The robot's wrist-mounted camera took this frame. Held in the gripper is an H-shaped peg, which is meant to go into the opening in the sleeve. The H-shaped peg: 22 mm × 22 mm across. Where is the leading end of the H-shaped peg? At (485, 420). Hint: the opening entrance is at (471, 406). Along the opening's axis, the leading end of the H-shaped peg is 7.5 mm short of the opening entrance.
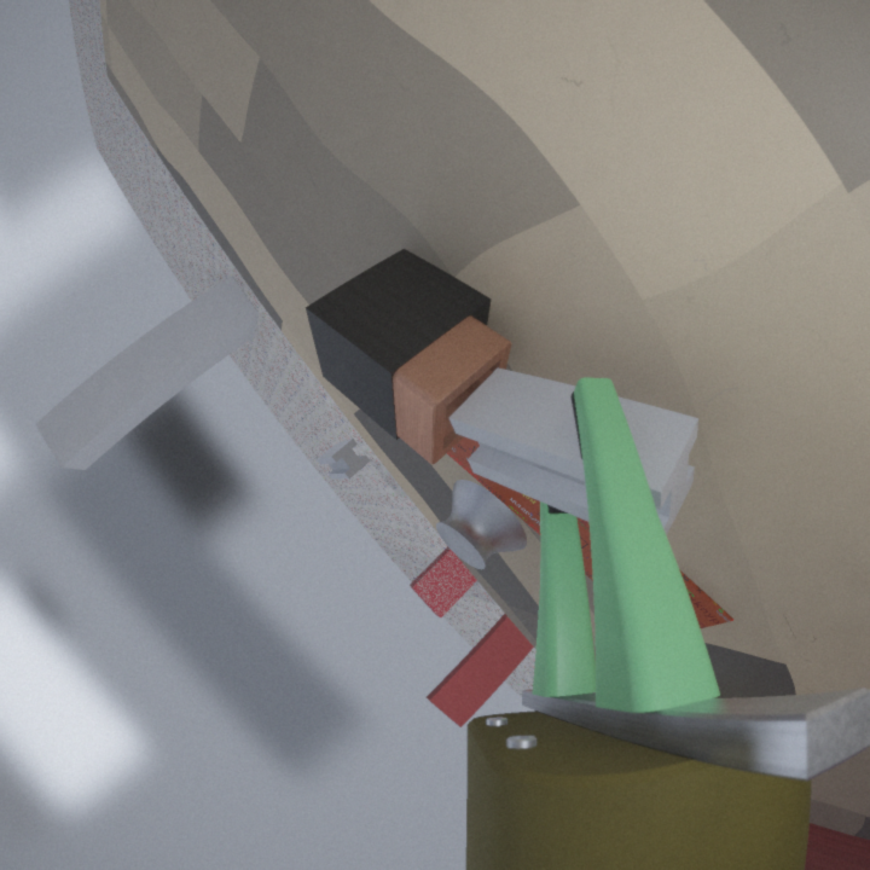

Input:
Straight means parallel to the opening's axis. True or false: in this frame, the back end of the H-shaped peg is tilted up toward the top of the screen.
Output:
True

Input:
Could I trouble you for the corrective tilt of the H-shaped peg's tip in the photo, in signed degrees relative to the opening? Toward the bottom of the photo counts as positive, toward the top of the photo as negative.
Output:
-15.2°

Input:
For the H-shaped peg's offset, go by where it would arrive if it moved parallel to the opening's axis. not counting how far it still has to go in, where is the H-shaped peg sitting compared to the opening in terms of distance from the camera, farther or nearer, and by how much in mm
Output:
nearer, 3.7 mm

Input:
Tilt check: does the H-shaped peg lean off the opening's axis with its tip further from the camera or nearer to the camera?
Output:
further

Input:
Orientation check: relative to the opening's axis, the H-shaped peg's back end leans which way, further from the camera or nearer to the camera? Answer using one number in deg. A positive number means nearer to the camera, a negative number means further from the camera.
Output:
22.7

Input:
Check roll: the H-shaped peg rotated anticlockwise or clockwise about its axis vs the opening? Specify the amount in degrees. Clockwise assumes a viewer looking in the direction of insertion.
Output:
anticlockwise, 2.9 deg

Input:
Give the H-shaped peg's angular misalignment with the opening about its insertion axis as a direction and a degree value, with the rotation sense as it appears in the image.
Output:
anticlockwise 2.9 deg

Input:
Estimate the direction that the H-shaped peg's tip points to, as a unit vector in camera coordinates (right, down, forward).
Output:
[-0.68, -0.27, 0.68]

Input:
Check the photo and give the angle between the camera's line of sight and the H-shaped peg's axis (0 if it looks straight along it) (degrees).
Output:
52.6 deg

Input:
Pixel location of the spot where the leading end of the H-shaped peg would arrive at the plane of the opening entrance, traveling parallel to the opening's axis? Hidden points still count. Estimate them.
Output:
(466, 406)

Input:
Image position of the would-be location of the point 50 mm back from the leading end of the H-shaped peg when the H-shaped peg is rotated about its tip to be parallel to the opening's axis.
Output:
(625, 530)
